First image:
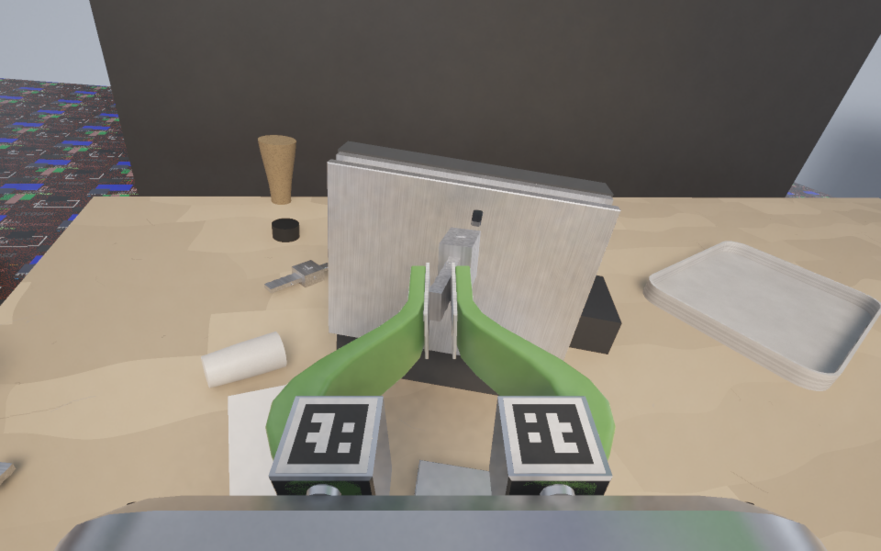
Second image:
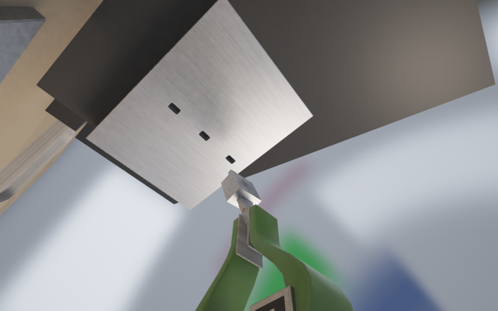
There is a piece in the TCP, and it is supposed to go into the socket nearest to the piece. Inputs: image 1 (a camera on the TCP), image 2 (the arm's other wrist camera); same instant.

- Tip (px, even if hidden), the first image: (469, 240)
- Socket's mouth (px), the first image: (476, 218)
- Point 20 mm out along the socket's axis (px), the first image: (475, 237)
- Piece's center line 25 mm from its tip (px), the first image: (457, 263)
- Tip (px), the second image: (232, 172)
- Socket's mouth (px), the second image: (230, 159)
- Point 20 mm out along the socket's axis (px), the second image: (231, 174)
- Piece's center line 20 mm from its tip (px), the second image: (239, 189)
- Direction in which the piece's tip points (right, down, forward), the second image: [-0.28, -0.47, 0.84]
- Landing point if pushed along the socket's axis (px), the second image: (231, 156)
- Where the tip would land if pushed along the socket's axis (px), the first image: (471, 220)
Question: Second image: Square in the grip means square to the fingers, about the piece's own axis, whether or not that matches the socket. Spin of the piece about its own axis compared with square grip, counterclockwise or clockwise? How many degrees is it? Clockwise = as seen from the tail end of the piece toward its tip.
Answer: Clockwise, 3°
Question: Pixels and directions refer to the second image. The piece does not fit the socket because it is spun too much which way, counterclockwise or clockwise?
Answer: counterclockwise
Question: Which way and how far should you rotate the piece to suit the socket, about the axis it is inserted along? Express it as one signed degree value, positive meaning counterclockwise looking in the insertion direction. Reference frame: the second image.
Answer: -6°
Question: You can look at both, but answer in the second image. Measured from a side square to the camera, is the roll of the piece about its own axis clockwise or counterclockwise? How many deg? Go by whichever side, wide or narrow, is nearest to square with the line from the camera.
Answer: Can't tell exactly from this view: probably between 4° counterclockwise and 35° counterclockwise. I'd look again from closer, or from another side.
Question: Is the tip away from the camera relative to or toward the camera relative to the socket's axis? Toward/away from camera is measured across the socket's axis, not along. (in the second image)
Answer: Toward
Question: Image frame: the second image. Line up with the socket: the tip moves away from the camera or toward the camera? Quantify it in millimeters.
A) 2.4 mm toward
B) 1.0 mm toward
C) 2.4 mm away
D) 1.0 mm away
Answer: C
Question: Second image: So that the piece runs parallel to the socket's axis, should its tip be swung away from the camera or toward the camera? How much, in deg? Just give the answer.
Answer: Toward, 1°
